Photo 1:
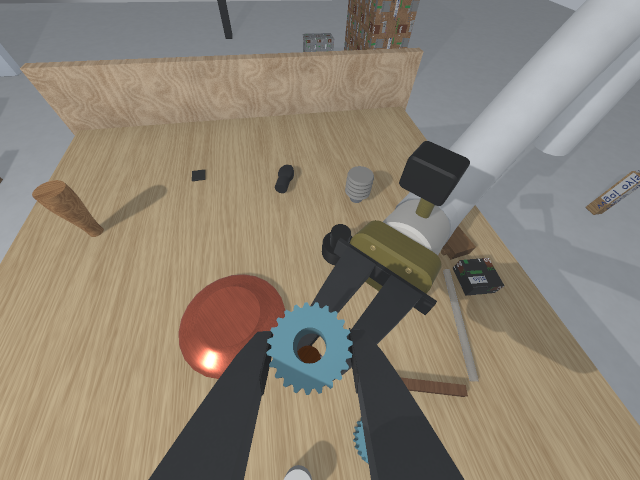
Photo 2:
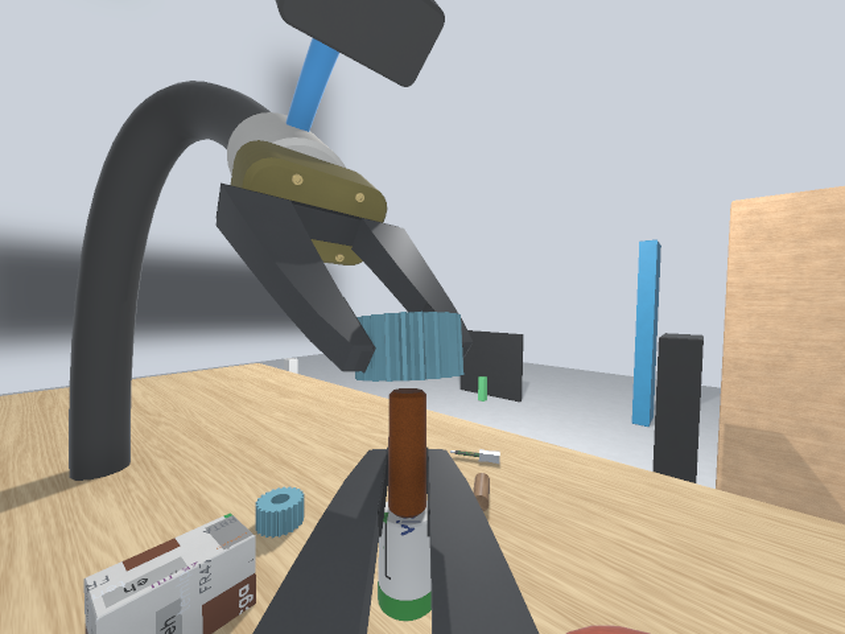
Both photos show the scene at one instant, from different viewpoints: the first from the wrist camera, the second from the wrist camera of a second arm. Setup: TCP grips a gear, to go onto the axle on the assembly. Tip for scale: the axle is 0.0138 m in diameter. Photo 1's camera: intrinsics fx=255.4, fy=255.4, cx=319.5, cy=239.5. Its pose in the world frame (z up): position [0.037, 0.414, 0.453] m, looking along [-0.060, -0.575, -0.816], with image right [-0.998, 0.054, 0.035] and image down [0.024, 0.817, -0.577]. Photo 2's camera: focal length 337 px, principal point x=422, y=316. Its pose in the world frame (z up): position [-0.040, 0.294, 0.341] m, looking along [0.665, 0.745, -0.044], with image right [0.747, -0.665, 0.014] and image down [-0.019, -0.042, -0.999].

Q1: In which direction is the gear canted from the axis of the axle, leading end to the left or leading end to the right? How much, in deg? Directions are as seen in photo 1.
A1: 0°
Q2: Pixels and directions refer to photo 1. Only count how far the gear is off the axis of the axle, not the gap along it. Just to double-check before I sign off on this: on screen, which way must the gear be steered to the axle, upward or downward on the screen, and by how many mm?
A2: Downward, 4.2 mm
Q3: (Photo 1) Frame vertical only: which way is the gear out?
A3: Toward the top
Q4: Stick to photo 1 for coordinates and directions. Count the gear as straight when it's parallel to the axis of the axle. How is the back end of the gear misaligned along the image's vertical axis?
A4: Tilted down
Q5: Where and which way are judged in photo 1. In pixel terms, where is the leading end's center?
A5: x=311, y=348
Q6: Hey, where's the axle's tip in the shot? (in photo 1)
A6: x=307, y=359
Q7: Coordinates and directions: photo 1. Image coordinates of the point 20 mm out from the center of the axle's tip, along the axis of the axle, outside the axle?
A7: x=305, y=353
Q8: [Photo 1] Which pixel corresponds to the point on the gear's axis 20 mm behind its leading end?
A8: x=309, y=345
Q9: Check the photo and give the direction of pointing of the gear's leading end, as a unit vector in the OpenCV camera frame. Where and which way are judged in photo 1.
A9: [0.01, 0.46, 0.89]
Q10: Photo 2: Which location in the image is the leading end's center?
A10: x=410, y=376
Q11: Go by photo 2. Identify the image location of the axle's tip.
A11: x=407, y=390
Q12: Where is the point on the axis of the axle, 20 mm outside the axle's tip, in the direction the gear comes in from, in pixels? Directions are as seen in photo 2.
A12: x=407, y=335
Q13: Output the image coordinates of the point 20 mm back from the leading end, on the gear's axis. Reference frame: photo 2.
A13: x=407, y=319
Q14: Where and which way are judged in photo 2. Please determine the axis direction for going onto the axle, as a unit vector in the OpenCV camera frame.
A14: [0.00, 1.00, -0.04]
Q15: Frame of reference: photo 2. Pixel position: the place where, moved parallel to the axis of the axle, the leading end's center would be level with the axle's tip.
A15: x=409, y=393
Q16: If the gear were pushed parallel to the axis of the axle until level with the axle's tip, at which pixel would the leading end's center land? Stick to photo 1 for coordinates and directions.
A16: x=311, y=350
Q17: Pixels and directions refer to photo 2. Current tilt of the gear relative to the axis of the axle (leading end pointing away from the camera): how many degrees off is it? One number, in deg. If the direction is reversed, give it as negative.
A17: -3
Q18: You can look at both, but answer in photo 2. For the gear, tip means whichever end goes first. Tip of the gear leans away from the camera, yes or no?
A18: No
